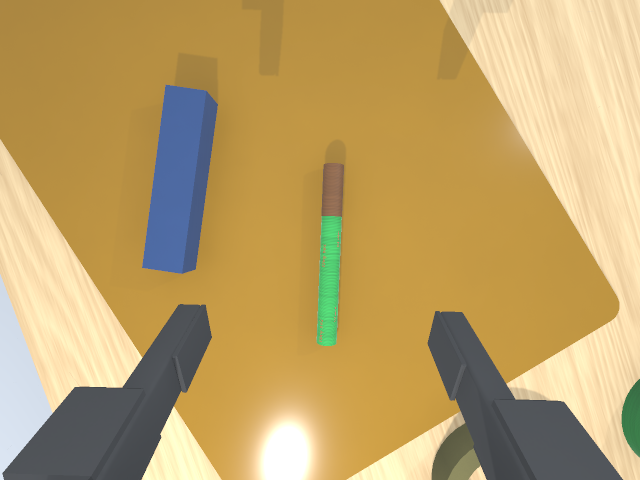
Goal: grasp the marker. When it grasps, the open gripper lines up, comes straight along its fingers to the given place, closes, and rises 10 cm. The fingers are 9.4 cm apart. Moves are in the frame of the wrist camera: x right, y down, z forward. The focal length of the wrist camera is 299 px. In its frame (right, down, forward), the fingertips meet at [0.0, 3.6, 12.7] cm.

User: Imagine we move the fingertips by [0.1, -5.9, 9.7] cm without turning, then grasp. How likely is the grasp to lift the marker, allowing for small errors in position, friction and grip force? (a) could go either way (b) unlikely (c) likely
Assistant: b
